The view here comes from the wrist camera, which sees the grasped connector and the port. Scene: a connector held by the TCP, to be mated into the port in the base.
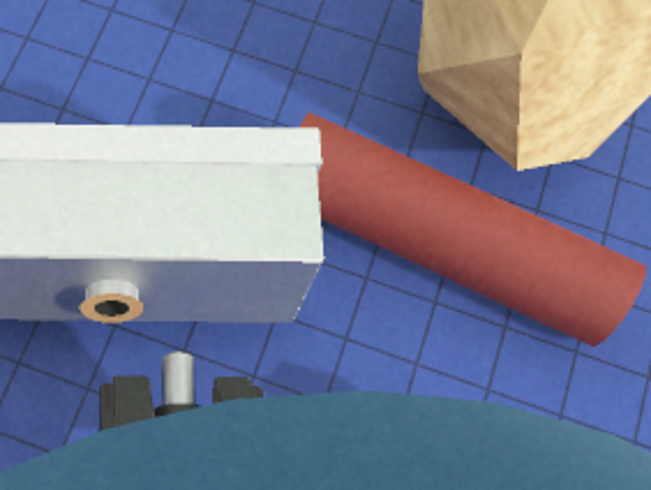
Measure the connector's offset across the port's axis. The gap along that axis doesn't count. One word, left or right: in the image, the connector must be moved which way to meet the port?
left
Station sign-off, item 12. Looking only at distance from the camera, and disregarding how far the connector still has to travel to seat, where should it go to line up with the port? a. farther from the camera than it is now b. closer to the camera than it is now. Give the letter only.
b
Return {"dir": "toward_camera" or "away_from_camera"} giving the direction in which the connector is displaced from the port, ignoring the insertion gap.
{"dir": "away_from_camera"}
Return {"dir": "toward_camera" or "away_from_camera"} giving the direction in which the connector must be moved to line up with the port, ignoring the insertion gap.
{"dir": "toward_camera"}
